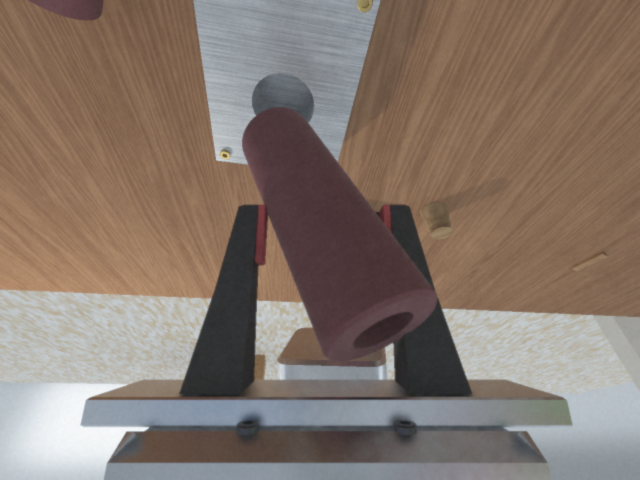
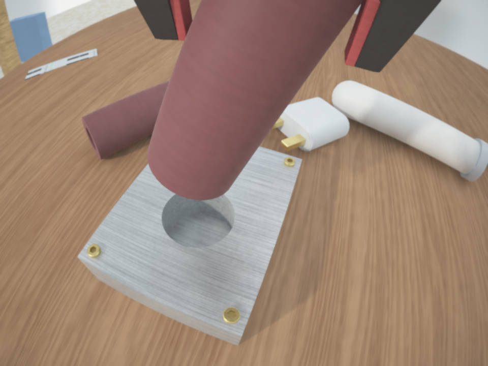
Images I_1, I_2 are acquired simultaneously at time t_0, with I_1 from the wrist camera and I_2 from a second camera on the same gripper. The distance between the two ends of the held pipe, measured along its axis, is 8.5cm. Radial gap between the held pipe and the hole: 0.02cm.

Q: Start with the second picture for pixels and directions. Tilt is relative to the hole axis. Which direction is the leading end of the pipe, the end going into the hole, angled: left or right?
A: left

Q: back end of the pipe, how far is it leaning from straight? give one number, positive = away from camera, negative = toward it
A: -5°

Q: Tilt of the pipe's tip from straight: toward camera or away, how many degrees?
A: Away, 5°
